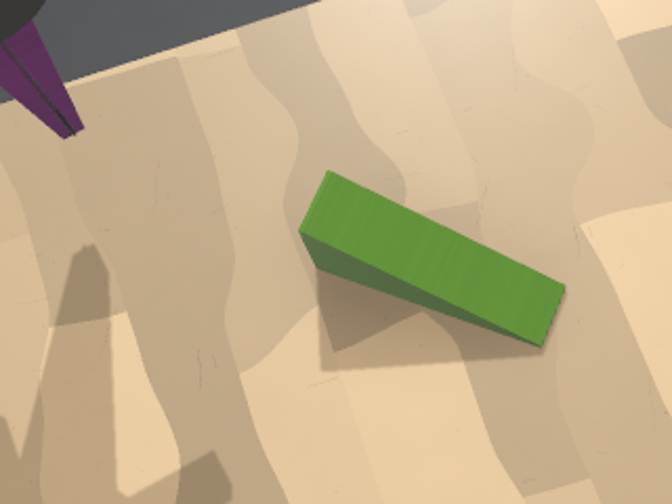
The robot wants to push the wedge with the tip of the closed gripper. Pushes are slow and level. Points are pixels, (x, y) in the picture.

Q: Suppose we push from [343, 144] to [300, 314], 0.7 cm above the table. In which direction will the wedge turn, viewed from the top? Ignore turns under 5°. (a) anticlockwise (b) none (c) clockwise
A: a
